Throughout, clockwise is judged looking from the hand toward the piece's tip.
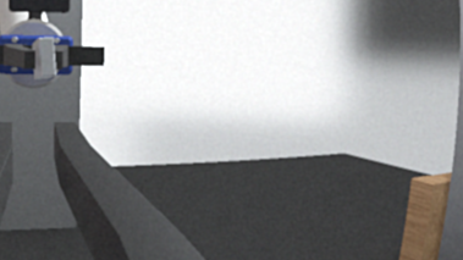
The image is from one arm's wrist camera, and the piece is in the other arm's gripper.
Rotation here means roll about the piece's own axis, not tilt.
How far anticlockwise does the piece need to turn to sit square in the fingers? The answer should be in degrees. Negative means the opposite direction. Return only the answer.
5
